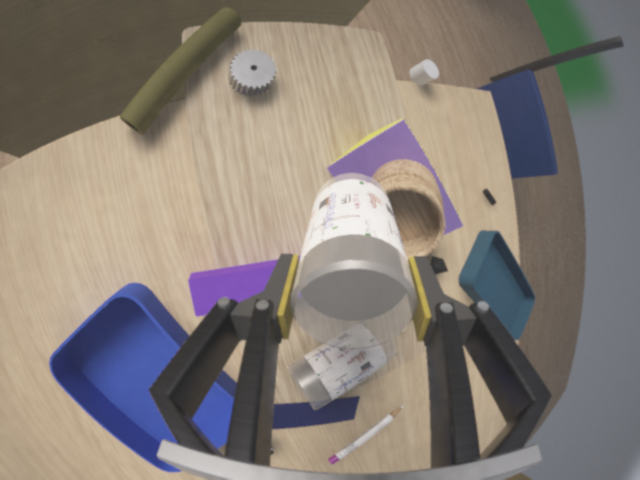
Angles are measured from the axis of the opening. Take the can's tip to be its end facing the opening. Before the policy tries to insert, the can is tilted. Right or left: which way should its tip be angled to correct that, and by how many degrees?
Right, 10 degrees

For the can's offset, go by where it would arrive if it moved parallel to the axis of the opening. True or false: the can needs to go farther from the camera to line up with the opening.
True

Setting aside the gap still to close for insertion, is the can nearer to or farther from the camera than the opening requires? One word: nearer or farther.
nearer

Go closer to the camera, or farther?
Farther.

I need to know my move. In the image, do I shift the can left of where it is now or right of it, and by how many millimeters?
Right of it, 37 mm
